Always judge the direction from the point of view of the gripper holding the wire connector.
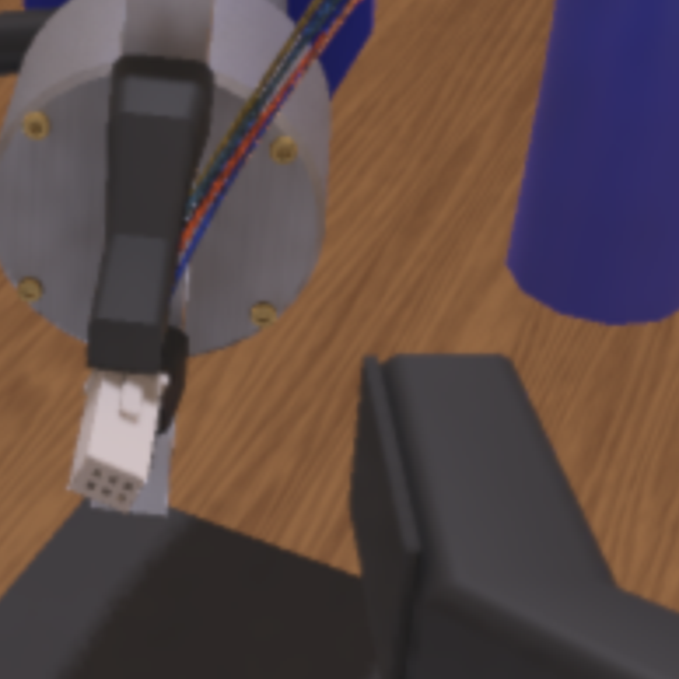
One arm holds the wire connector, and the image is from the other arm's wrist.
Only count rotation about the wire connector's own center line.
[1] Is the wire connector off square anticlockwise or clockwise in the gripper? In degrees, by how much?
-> anticlockwise, 20 degrees
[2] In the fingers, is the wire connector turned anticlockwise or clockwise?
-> anticlockwise
